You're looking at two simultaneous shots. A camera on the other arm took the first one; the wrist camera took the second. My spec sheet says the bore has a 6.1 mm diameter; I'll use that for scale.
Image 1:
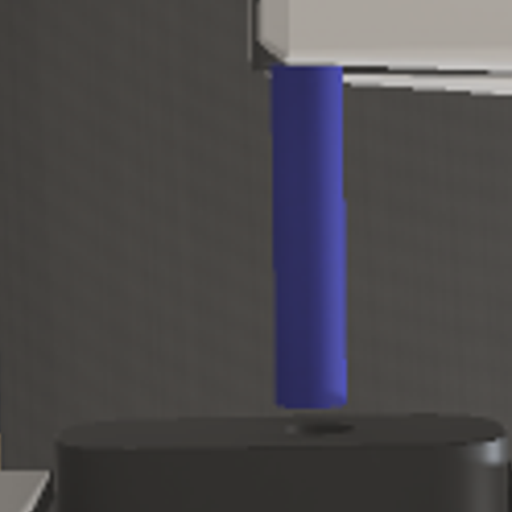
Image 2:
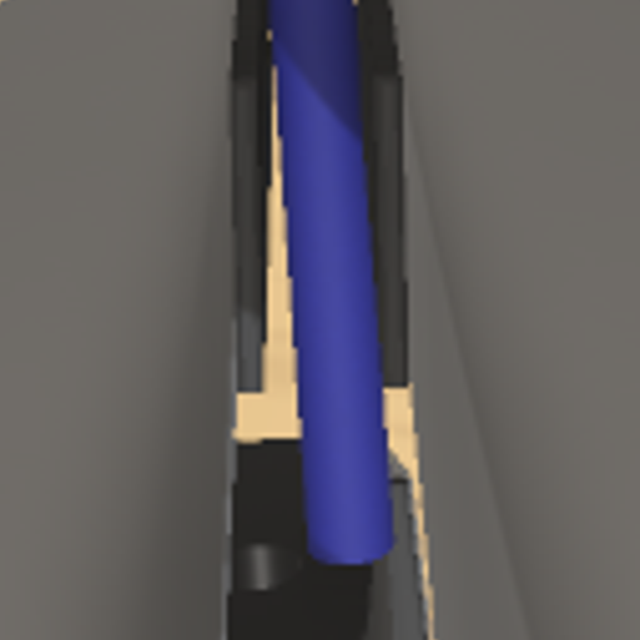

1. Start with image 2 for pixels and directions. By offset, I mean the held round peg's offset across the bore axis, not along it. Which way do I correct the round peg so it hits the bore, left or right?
left
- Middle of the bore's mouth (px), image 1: (316, 429)
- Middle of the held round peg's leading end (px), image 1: (310, 403)
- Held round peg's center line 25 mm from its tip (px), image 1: (306, 98)
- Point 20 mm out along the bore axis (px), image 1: (313, 175)
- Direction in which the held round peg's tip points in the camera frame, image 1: [0.01, 1.00, 0.06]
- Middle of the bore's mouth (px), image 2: (256, 567)
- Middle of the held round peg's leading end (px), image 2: (351, 544)
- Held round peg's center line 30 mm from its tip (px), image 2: (319, 101)
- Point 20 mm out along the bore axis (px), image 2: (235, 272)
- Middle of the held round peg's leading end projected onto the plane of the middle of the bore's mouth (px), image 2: (352, 560)
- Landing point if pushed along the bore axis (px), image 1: (311, 417)
